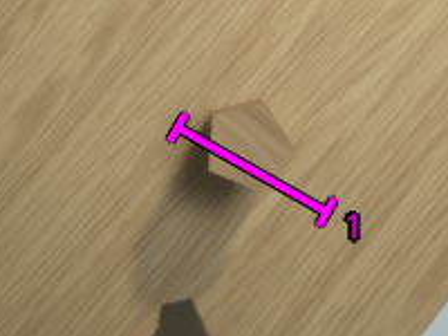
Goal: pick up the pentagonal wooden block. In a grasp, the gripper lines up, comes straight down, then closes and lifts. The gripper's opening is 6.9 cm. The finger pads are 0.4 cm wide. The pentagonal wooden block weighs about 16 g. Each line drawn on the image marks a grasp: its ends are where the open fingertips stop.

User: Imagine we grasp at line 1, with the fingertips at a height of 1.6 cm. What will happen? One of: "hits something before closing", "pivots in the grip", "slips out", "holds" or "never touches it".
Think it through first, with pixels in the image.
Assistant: Open fingertips: (177, 127) and (326, 212)
Way in: clear.
The fingers overlap it by 2.2 cm from their tips.
Width at the pads: 2.4 cm
Once gripped, the pads press on it about 20° from head-on.
Weight: about 16 g
Center of mass: (245, 140), 0.9 cm horizontally from the middle of where it's gripped
The pads can hold that.
Answer: holds
